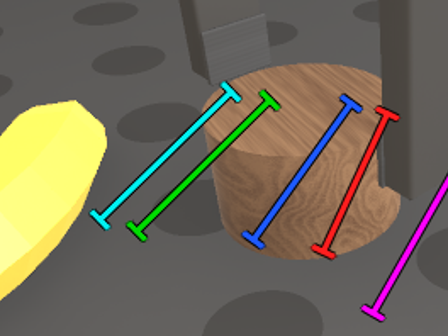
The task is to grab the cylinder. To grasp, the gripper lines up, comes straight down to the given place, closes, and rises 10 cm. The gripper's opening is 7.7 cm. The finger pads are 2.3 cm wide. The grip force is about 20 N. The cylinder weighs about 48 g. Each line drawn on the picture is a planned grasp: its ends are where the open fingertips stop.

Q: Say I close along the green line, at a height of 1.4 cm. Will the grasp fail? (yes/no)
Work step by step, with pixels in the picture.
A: Open fingertips: [136, 231] and [269, 100]
Way in: clear.
The fingers overlap it by 2.0 cm from their tips.
They meet a corner or a slope.
That's too steep for friction to hold.
Answer: yes
